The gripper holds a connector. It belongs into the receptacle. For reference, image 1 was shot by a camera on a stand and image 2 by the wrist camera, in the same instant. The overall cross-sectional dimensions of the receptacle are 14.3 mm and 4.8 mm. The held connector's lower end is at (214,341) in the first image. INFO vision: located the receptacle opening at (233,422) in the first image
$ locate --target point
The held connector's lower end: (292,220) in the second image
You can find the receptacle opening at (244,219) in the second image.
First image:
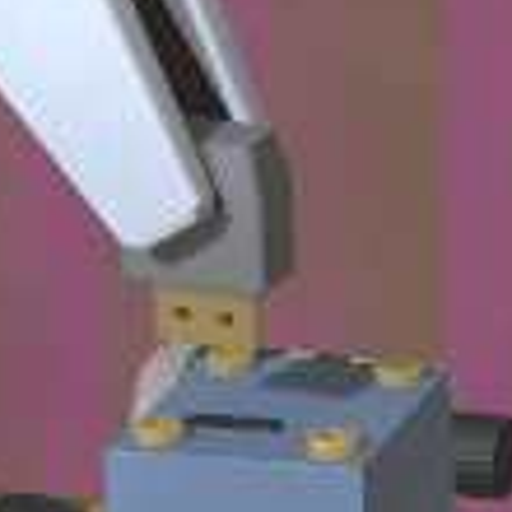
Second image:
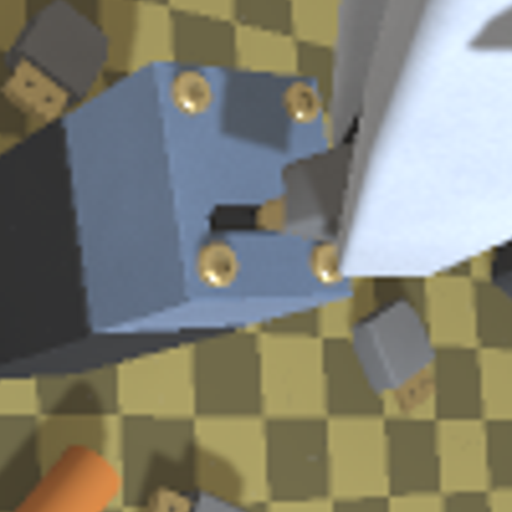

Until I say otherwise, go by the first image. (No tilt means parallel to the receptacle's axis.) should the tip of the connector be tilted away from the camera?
no
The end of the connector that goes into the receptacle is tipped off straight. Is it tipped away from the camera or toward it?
away
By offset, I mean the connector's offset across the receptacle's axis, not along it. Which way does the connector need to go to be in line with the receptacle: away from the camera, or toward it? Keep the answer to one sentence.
It needs to go away from the camera.
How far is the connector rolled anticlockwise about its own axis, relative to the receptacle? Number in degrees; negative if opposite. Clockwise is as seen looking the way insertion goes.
-9
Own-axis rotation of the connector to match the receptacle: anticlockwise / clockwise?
Anticlockwise
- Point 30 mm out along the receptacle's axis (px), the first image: (222,200)
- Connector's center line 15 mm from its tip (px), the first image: (207,231)
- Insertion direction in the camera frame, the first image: [0.03, 0.94, 0.34]
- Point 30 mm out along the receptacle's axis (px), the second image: (375,168)
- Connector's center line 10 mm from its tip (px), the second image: (338,207)
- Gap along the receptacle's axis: 12.1 mm
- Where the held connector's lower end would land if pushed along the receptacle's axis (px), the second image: (242,238)
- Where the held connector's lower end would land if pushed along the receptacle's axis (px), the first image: (218,430)
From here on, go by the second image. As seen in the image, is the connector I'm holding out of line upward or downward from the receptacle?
downward
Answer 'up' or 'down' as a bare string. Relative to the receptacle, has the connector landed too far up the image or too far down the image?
down
